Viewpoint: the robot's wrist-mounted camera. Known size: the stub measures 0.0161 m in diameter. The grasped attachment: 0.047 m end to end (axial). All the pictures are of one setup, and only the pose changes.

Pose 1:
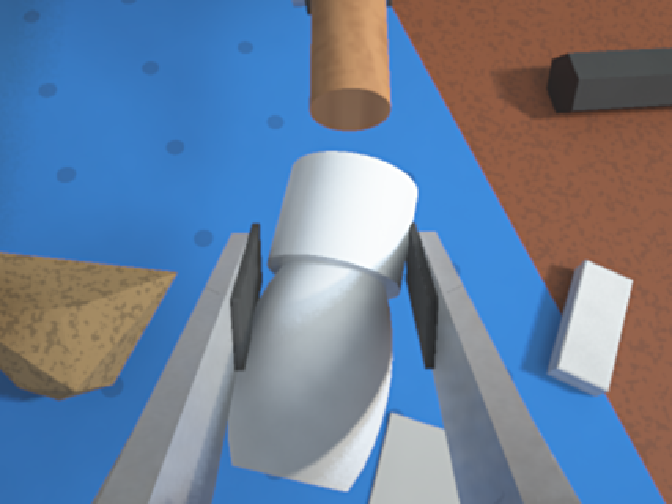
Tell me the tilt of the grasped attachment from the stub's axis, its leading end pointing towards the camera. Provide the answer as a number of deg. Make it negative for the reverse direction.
1

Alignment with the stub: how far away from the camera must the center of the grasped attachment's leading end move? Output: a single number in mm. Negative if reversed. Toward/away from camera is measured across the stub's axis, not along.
8.7

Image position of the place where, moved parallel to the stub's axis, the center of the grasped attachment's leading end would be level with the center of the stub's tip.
(352, 85)

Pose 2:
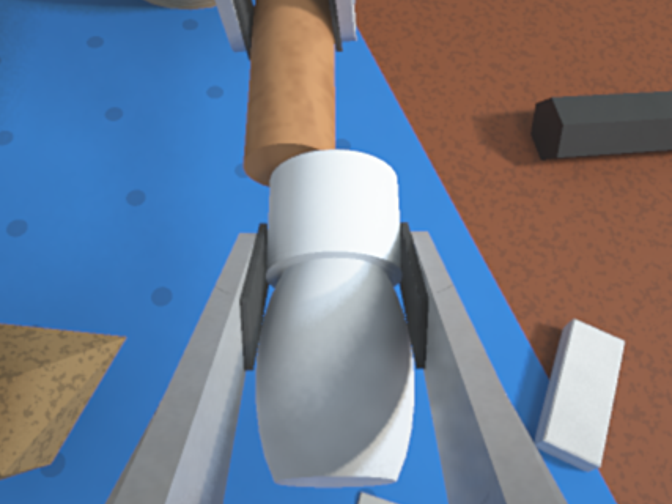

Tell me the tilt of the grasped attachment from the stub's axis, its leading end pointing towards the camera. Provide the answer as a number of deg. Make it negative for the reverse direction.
0

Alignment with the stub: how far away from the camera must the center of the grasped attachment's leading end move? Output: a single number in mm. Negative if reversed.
-0.4

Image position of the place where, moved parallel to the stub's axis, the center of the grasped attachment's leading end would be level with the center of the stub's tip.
(333, 169)
